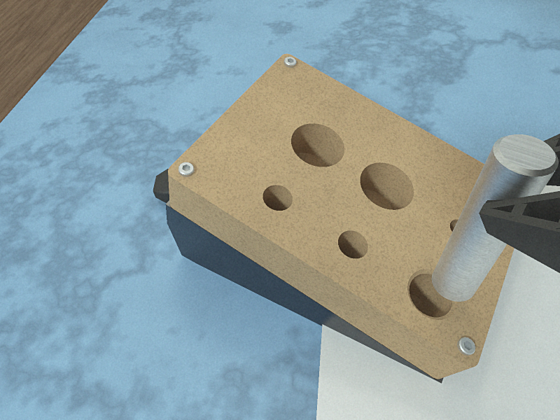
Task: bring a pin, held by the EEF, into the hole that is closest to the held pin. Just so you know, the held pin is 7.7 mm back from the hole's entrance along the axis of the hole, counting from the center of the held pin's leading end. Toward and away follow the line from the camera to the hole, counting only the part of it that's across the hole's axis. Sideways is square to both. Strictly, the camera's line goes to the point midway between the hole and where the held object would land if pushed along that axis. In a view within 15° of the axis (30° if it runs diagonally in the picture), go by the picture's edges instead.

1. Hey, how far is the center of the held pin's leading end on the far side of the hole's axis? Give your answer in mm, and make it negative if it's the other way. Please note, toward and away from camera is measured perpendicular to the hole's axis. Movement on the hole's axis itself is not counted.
3

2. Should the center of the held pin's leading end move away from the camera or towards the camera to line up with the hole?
Towards

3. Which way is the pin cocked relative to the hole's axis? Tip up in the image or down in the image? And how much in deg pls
14 degrees down

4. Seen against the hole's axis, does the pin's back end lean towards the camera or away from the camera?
Towards

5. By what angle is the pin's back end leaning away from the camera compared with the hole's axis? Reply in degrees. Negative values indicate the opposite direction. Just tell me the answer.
-5
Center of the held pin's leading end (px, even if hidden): (452, 284)
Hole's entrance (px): (432, 293)
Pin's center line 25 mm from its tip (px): (477, 239)
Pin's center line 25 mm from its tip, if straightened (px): (499, 252)
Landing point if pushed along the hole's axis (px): (441, 292)
